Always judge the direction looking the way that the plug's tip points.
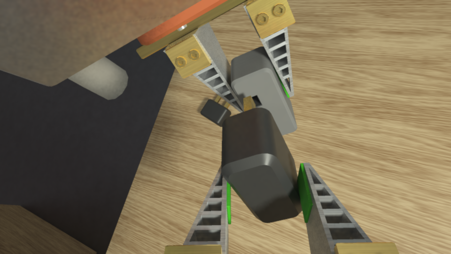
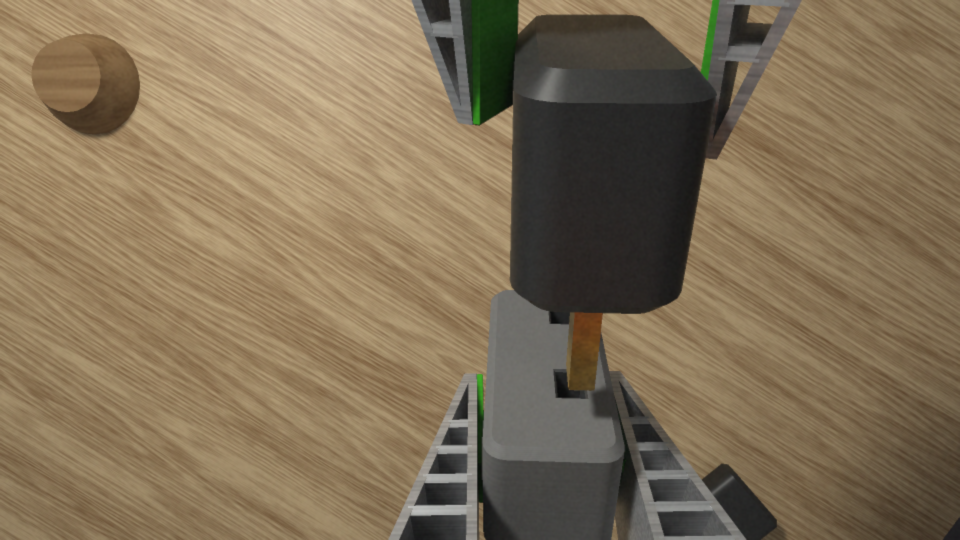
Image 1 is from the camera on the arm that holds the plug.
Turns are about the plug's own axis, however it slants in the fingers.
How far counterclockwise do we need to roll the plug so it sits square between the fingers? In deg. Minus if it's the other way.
-23.0
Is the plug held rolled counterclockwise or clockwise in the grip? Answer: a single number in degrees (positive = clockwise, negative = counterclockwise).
-23.0
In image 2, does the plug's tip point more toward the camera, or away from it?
Away
